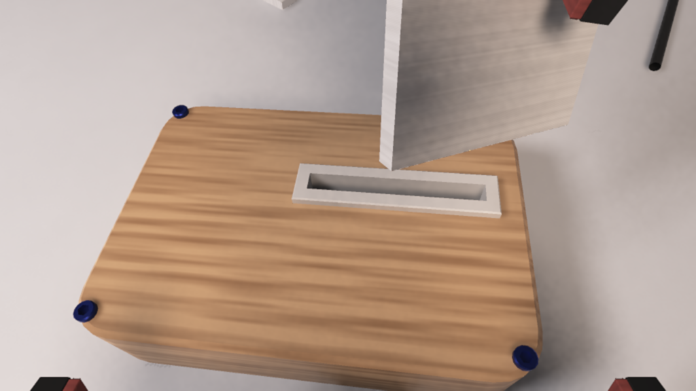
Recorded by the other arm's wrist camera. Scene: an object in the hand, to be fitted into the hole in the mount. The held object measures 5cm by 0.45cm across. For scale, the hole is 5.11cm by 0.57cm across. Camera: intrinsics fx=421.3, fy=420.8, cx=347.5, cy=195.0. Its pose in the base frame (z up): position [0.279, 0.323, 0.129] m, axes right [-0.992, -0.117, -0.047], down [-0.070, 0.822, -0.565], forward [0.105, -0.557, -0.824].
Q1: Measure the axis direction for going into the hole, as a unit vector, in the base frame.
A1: [0.00, 0.00, -1.00]
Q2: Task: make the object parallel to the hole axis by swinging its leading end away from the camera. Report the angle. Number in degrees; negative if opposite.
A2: 23
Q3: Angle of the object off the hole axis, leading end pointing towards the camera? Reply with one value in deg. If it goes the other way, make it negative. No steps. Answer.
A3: 23
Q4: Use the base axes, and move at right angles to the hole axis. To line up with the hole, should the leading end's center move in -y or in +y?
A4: -y
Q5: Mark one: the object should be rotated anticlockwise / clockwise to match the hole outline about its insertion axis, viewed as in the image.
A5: clockwise
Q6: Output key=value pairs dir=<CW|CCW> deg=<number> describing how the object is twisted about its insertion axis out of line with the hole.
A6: dir=CCW deg=35
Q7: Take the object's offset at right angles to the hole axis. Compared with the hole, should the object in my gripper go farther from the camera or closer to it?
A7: It should go farther from the camera.
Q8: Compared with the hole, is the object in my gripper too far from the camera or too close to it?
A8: It's too close to the camera.
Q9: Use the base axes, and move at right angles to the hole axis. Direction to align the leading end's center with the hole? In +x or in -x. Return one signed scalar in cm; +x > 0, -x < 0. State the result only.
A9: 1.8
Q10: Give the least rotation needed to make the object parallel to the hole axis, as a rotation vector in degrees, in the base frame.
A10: [-23, 0, 0]
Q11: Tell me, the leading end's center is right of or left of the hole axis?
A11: Right
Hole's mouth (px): (395, 186)
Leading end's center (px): (481, 142)
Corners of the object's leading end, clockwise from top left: (379, 162), (552, 118), (567, 125), (391, 171)
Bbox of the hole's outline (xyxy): [306, 173, 486, 201]
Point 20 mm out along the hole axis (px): (398, 139)
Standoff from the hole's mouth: 2.8 cm
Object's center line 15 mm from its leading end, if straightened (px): (498, 89)
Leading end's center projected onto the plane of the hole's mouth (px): (460, 209)
